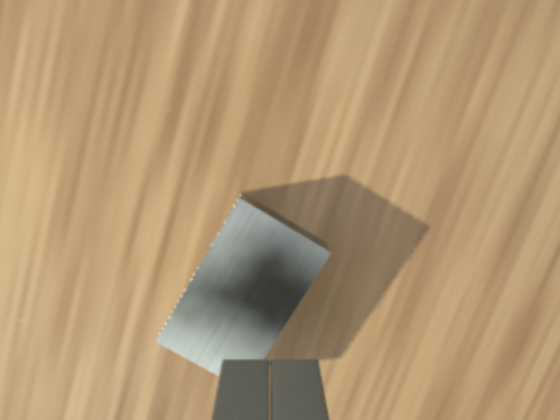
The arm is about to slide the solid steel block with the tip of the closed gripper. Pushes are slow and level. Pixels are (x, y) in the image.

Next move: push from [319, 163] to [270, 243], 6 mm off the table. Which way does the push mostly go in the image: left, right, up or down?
down

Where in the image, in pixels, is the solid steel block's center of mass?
[242, 290]

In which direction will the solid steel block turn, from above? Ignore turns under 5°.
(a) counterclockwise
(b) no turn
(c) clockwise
b
